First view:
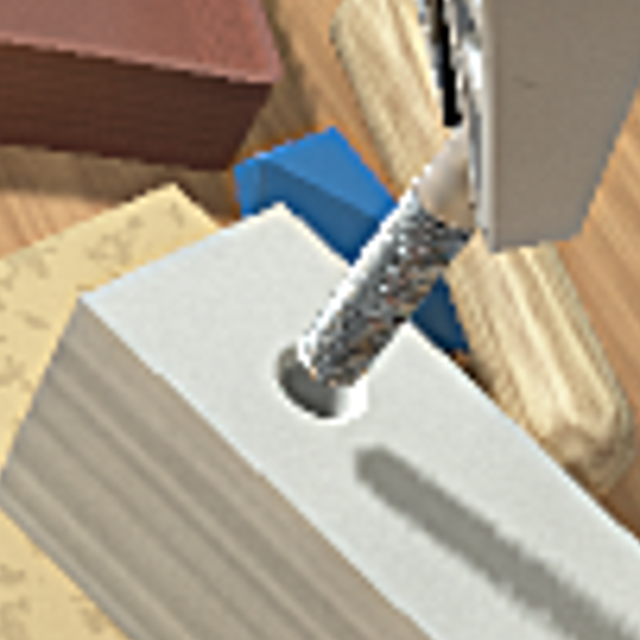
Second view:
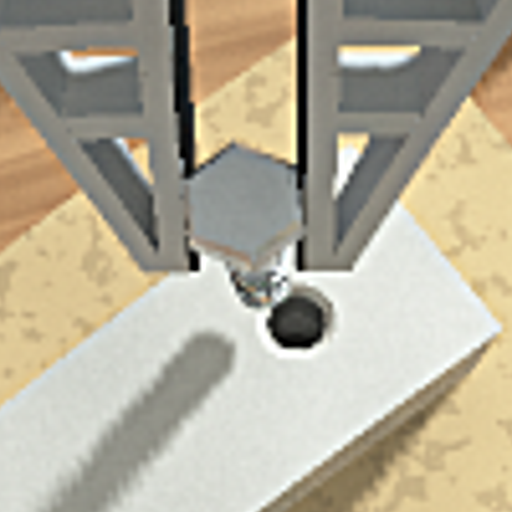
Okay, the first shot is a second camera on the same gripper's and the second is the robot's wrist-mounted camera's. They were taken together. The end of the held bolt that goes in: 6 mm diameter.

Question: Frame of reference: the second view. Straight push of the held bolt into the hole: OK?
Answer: No. Swing the held bolt's rear end 3° up in the image, pivoting on its tip. Shift the held bolt 4 mm right and 3 mm down in the image. Then push it straight in.
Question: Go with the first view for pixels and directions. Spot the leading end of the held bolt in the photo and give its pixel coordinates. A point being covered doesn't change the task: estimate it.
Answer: (330, 360)
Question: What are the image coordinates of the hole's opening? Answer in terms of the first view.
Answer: (321, 382)
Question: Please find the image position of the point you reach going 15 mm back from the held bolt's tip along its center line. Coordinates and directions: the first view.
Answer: (423, 236)
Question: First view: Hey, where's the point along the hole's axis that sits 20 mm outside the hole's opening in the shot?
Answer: (430, 216)
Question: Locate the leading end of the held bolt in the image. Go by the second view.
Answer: (262, 283)
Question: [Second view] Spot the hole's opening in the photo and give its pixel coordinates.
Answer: (296, 321)
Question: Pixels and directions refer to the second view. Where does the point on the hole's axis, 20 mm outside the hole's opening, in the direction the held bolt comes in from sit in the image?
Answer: (297, 278)
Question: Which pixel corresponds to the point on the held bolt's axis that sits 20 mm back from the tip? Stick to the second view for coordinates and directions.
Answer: (252, 243)
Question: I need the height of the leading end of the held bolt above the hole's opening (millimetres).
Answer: 6
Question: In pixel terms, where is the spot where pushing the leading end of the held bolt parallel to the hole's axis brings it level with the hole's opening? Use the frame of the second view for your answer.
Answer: (263, 296)
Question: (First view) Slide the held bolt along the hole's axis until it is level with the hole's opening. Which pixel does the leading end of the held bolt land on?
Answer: (298, 409)
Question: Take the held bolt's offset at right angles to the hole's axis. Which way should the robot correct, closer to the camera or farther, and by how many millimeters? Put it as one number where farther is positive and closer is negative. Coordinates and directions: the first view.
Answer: +5 mm
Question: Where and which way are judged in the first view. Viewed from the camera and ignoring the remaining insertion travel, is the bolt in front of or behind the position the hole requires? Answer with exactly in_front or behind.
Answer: in_front
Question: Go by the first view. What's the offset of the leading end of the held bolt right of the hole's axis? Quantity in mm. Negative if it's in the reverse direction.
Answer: 0
